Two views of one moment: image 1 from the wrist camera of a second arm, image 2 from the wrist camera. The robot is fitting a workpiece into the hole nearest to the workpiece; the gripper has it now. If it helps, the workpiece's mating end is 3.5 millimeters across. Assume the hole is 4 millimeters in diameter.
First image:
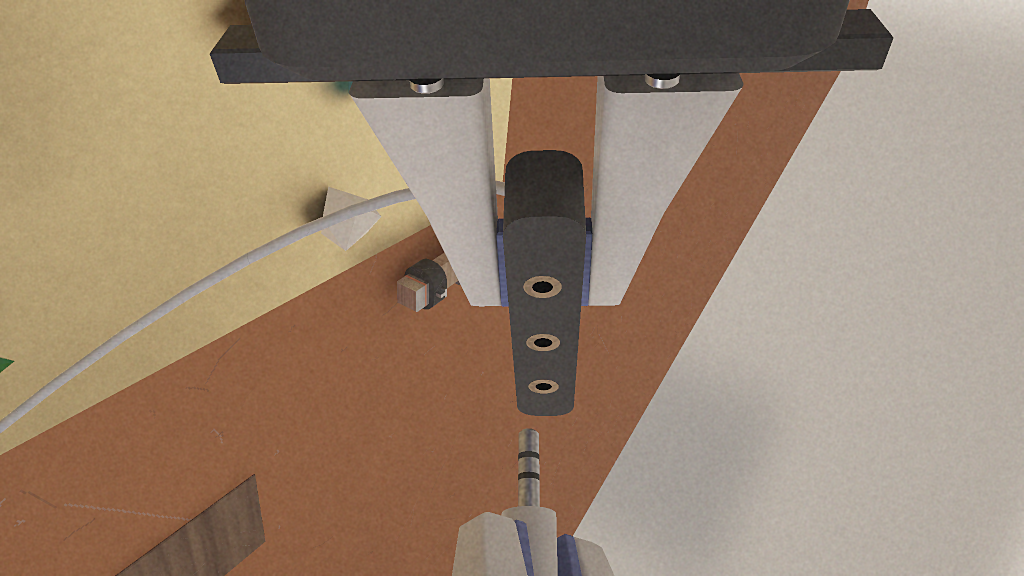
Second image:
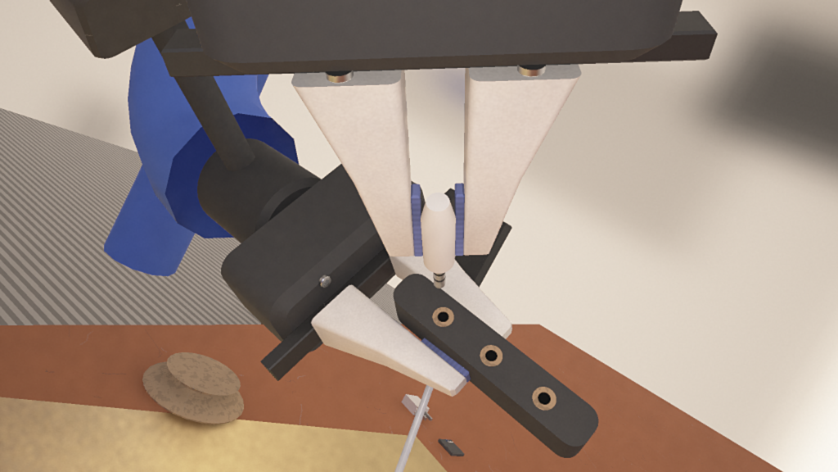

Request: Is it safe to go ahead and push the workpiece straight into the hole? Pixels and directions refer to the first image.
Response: Not yet. Move the workpiece 2.5 mm right and 1.6 mm toward the camera. Then push it straight in.
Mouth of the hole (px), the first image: [542, 287]
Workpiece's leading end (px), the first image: [528, 431]
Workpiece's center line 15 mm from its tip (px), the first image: [528, 520]
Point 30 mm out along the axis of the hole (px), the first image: [543, 432]
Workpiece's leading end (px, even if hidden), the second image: [439, 283]
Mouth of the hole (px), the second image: [443, 316]
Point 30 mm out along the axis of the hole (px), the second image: [441, 273]
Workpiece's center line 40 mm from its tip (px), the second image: [437, 203]
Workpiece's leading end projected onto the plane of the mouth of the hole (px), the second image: [441, 324]
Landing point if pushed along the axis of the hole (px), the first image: [529, 291]

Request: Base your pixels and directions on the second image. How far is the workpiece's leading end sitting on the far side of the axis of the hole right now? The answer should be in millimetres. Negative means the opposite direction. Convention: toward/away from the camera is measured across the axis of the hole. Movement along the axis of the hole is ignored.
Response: -2.9

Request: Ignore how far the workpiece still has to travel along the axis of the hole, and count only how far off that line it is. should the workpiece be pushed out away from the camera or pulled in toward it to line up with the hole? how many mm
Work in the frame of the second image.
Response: pushed out away from the camera, 2.9 mm
